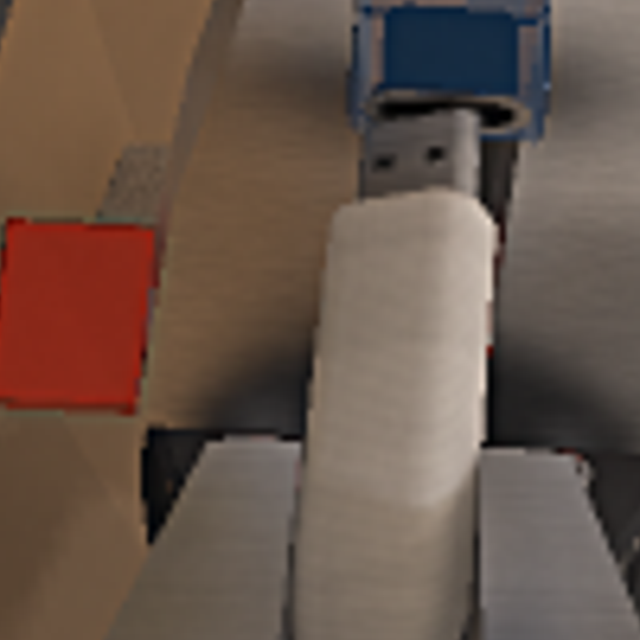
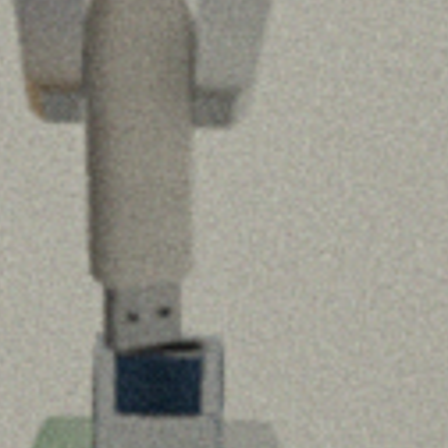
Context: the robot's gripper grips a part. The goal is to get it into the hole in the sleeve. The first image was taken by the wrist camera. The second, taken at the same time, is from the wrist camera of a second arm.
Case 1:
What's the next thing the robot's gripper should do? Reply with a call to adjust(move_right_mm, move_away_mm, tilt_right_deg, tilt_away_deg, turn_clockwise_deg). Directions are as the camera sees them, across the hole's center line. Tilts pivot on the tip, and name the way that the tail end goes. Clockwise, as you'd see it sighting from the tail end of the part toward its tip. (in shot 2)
adjust(1.6, 0.7, 2, -2, 27)

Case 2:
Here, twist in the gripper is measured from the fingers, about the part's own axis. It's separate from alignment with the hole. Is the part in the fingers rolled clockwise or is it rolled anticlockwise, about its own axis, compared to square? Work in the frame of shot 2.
anticlockwise

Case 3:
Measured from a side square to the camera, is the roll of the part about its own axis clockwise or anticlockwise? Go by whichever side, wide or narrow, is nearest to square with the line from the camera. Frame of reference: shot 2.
anticlockwise
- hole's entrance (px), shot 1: [447, 111]
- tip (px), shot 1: [422, 123]
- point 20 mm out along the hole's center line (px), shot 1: [432, 403]
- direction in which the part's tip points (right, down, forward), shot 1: [0.07, -0.80, 0.60]
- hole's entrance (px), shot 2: [159, 345]
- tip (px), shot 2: [143, 343]
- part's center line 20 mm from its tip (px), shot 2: [140, 146]
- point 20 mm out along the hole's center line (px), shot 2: [162, 152]
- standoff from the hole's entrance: 0.1 cm
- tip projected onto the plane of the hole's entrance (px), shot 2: [143, 348]
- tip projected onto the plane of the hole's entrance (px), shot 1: [422, 116]
